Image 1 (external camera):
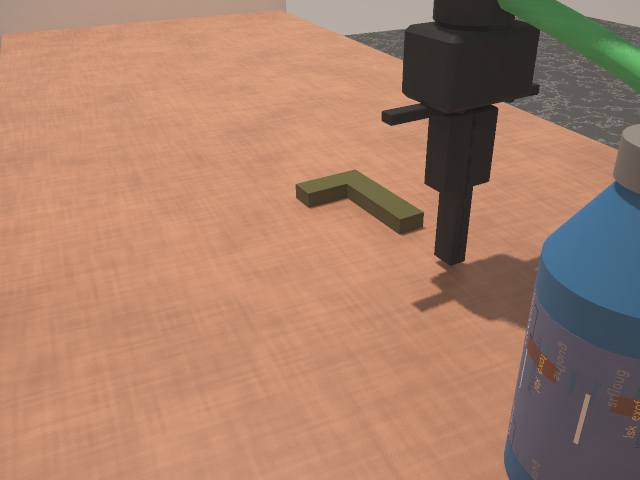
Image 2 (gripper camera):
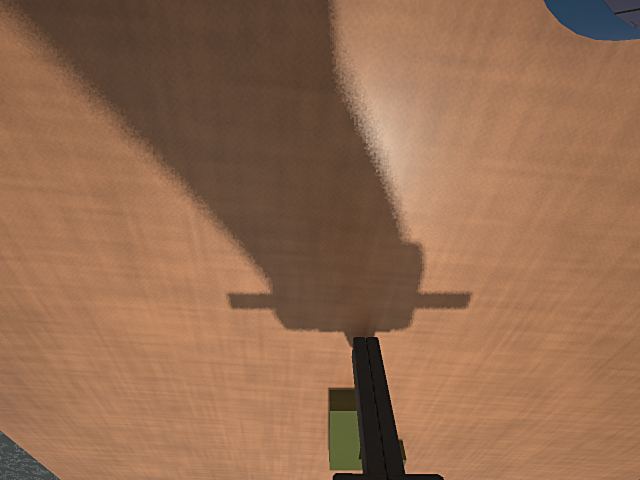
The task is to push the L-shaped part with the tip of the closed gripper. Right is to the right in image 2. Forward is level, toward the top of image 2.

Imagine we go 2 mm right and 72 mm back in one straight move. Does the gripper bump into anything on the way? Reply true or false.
true
